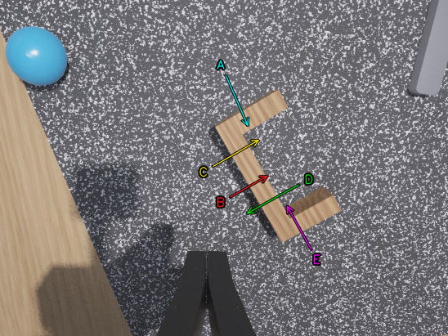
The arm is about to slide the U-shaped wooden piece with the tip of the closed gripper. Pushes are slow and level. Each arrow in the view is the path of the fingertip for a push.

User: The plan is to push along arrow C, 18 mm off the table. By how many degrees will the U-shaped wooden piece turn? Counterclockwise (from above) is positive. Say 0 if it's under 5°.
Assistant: -25
